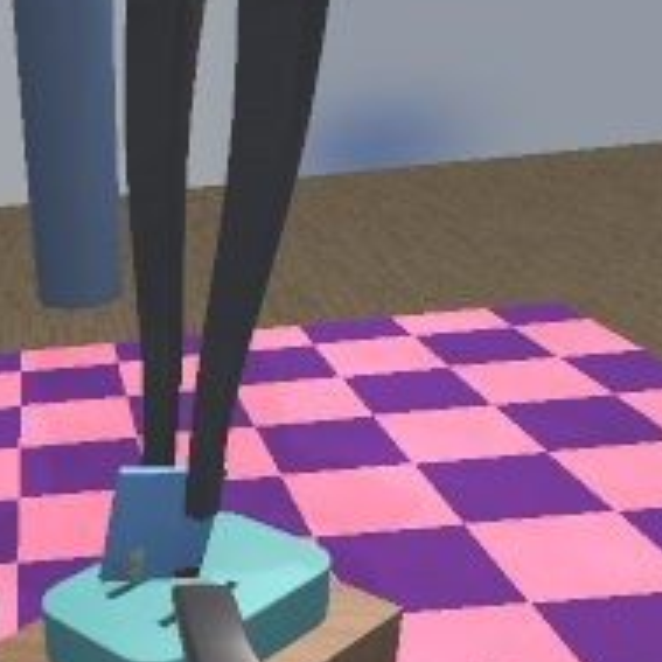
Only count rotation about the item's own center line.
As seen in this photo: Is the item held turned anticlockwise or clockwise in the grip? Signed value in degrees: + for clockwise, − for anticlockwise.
+30
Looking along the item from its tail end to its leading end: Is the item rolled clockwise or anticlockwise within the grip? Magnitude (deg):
Clockwise, 30°
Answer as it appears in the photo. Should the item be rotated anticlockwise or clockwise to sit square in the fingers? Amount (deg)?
Anticlockwise, 30°
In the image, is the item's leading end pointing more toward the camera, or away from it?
Away
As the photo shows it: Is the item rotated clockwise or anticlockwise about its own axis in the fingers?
Clockwise
